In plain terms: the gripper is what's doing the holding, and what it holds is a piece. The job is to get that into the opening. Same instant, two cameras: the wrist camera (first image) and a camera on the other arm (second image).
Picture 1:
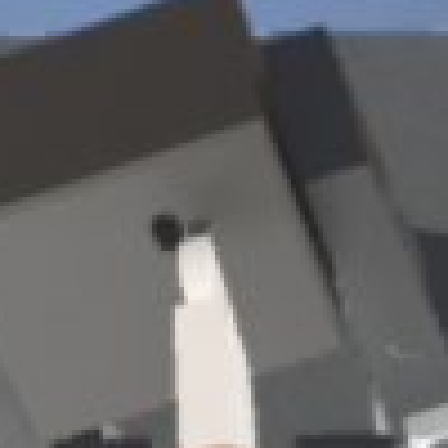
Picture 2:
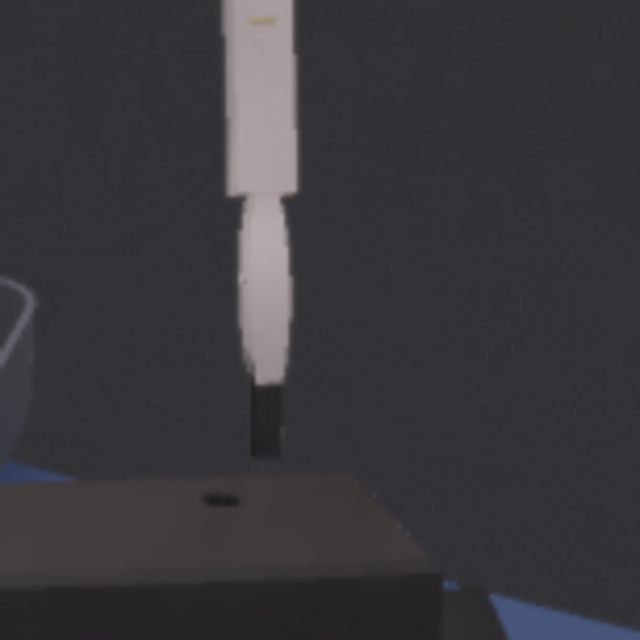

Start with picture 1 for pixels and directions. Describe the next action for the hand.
Swing the piece's back end 7 deg to the far side, pivoting on its tip. Turn it 3 deg counterclockwise, as seen from its back end. Move the piece 2.7 mm left and 1.0 mm to the far side. Then slide it straight in.
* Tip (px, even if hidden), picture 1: (202, 235)
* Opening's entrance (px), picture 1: (168, 233)
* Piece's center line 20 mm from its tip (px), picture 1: (212, 354)
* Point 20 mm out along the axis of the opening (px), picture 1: (185, 377)
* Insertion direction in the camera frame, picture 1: [-0.01, -0.41, 0.91]
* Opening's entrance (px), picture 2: (223, 499)
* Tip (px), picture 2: (266, 455)
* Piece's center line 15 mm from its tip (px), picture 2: (262, 223)
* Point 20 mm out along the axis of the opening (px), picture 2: (225, 189)
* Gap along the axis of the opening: 2.7 mm
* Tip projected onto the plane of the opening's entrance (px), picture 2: (265, 496)
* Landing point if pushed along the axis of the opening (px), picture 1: (199, 217)
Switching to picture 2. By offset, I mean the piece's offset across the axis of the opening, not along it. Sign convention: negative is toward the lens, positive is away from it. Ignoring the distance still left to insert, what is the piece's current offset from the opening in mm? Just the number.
0.9
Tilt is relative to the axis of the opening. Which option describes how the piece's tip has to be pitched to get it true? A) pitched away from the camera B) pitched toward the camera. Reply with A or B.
A
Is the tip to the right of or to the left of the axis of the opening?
Right
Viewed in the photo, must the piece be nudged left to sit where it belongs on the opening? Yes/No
Yes
